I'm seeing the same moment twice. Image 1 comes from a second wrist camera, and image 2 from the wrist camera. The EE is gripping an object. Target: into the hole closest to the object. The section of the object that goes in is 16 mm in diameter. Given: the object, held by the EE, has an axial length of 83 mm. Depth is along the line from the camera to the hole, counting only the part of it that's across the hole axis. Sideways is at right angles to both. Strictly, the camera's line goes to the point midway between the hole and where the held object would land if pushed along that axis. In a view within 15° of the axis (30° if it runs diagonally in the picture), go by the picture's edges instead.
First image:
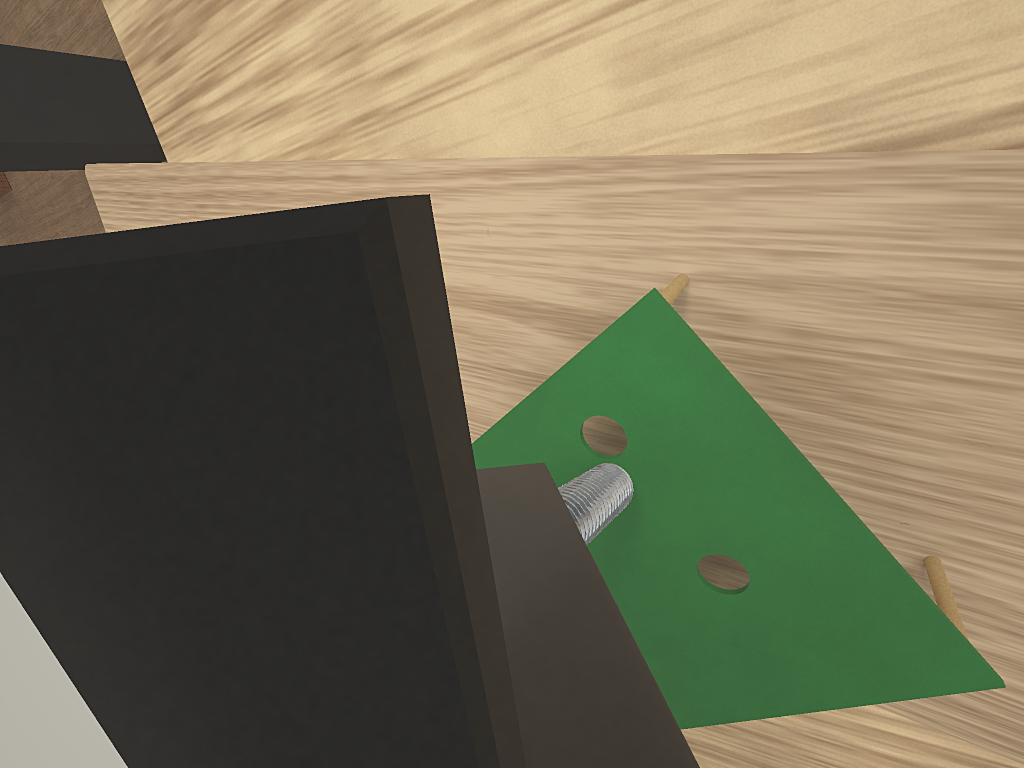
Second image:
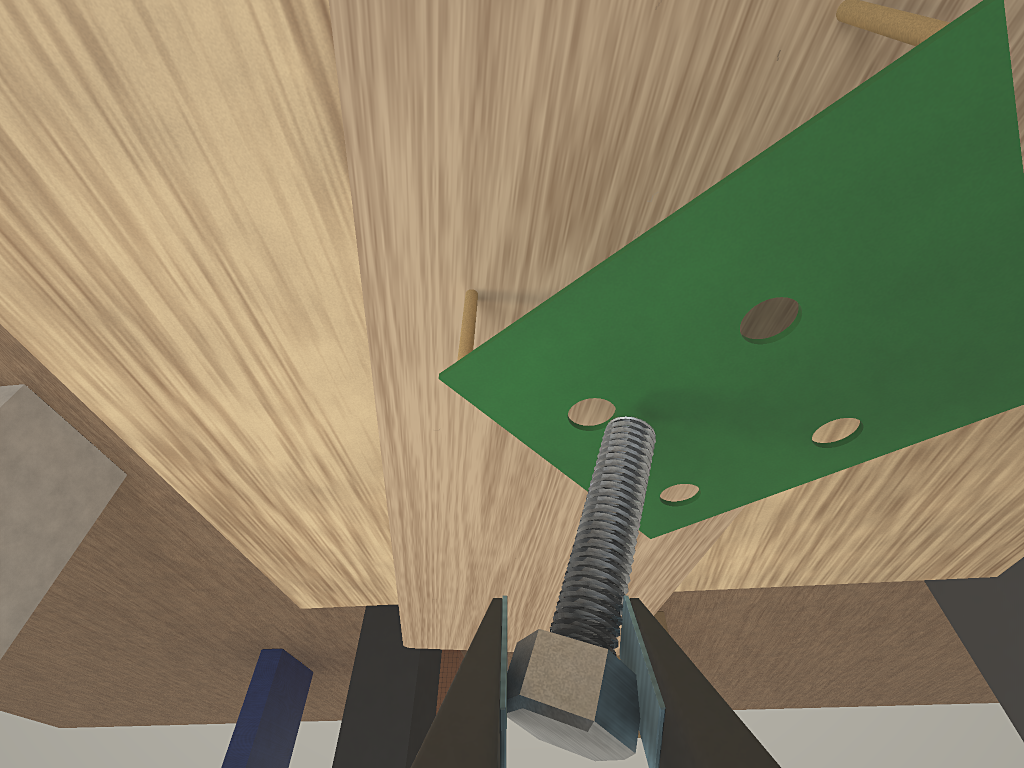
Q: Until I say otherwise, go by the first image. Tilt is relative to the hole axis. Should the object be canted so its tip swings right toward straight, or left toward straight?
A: Left
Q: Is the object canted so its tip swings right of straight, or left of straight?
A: Right
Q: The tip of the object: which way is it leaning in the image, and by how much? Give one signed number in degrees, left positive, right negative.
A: -9°
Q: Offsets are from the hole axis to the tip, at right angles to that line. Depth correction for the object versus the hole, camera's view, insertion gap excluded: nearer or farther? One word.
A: nearer
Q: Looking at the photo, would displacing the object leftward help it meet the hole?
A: Yes
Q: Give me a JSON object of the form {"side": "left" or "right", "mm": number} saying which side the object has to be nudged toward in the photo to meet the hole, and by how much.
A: {"side": "left", "mm": 10.3}
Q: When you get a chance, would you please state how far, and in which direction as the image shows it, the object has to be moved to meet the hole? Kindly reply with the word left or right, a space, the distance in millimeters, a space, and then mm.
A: left 10.3 mm
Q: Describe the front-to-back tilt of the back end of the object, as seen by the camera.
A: Leaning toward the camera
